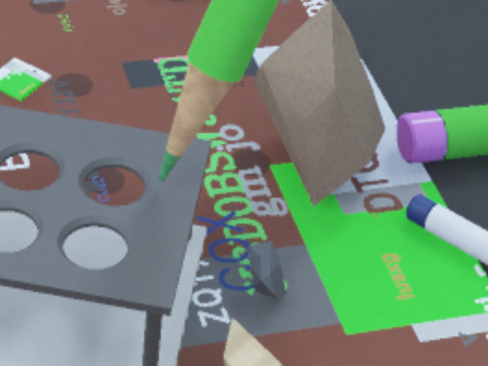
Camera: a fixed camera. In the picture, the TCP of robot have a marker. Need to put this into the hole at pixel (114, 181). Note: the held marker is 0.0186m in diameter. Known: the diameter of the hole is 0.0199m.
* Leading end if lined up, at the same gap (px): [115, 173]
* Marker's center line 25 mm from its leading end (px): [191, 115]
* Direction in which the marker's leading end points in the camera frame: [-0.38, 0.86, 0.35]
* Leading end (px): [161, 179]
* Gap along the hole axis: 0.33 cm
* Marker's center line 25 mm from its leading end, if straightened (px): [166, 118]
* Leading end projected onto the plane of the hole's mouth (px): [160, 186]
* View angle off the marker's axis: 61 degrees
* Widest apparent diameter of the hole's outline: 62 px
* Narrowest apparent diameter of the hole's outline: 42 px
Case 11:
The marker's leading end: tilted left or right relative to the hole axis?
Left
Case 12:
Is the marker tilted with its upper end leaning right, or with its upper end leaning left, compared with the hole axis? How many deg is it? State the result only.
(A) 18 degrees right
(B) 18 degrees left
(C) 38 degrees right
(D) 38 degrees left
A
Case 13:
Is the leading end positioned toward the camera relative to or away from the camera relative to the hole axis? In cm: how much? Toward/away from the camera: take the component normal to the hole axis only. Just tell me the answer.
0.13 cm toward
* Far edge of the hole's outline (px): [116, 160]
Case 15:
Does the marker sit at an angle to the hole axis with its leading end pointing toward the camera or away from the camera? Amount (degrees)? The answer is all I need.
11 degrees toward
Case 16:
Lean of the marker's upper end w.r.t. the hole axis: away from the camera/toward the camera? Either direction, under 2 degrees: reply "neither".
Away
